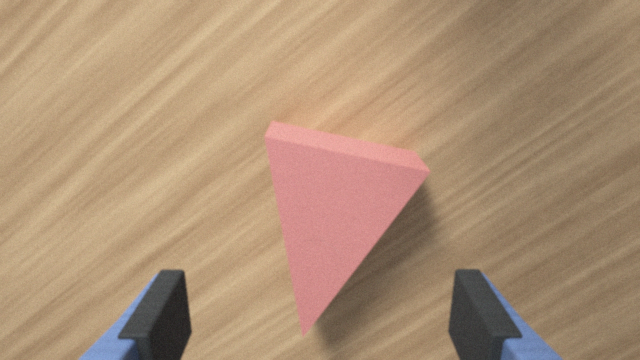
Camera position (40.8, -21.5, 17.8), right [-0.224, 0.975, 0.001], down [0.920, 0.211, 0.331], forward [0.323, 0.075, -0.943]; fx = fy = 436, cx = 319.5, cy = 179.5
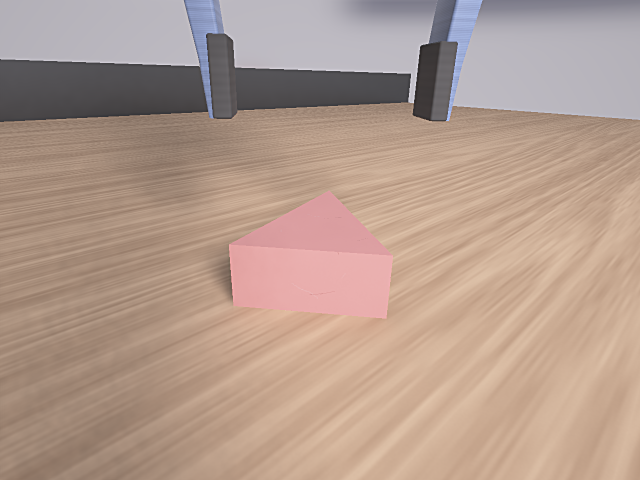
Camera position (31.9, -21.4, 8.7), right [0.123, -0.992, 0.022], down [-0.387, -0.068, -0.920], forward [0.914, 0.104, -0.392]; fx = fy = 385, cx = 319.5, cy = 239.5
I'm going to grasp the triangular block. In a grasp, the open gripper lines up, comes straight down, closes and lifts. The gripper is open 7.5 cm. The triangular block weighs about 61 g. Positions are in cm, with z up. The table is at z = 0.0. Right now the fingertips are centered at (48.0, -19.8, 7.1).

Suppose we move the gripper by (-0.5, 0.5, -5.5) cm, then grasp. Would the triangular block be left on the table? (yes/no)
no

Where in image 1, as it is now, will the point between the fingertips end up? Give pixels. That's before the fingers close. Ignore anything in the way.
(334, 211)

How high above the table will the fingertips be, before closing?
1.6 cm

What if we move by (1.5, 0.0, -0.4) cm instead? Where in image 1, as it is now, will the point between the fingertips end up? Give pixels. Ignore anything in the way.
(308, 335)

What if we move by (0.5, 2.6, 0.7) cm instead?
(406, 349)

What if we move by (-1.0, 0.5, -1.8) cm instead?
(343, 245)

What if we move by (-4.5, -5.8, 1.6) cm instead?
(97, 116)

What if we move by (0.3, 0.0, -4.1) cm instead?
(318, 242)

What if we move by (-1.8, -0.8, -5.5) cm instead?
(309, 175)

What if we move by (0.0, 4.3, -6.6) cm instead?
(415, 230)
